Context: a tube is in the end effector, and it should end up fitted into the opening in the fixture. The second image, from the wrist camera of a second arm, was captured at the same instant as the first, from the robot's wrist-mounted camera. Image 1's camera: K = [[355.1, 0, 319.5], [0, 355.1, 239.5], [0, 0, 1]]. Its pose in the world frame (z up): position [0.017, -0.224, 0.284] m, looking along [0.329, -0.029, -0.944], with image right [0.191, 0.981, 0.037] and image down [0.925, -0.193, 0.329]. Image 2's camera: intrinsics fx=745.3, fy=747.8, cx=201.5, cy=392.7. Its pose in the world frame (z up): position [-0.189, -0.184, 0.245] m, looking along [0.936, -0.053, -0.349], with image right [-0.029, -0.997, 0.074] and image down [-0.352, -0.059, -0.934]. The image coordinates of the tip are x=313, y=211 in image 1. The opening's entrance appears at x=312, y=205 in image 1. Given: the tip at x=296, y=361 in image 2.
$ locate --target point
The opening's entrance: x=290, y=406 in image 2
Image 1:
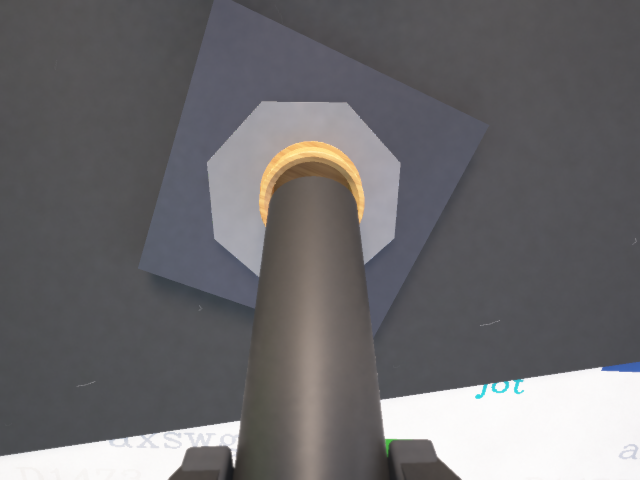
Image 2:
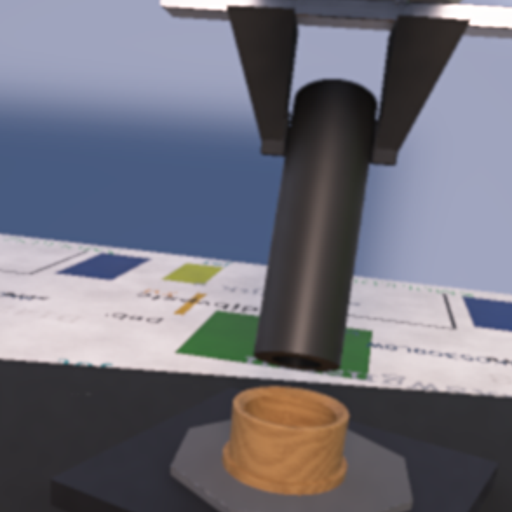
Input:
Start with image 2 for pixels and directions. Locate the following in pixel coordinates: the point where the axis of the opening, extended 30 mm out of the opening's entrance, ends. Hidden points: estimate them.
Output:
x=301, y=321
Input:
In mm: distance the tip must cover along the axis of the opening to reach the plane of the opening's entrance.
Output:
16.6 mm
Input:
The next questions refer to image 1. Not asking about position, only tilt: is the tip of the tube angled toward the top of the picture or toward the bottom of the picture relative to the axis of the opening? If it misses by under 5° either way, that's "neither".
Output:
Up
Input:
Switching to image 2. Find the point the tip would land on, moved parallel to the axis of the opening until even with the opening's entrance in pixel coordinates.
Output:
x=290, y=408
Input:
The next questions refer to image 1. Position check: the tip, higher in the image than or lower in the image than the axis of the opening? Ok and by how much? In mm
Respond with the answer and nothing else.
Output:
Higher, 1.8 mm
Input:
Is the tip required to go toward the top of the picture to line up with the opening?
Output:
No
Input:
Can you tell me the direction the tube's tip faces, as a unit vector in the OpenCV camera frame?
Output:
[-0.01, -0.74, 0.67]
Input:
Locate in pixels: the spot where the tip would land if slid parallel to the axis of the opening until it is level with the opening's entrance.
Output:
x=312, y=200
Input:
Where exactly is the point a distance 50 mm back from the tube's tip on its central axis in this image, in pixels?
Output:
x=312, y=357
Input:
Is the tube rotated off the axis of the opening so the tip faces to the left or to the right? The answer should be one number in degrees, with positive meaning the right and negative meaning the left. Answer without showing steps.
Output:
1
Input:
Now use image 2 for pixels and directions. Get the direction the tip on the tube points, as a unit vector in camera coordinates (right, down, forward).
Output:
[-0.16, 0.98, -0.13]
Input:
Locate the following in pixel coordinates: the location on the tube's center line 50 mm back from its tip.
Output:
x=317, y=219
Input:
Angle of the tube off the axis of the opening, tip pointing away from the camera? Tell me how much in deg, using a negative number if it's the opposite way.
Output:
-28
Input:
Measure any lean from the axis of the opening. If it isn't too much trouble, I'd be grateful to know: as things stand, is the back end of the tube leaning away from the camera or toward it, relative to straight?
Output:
Away
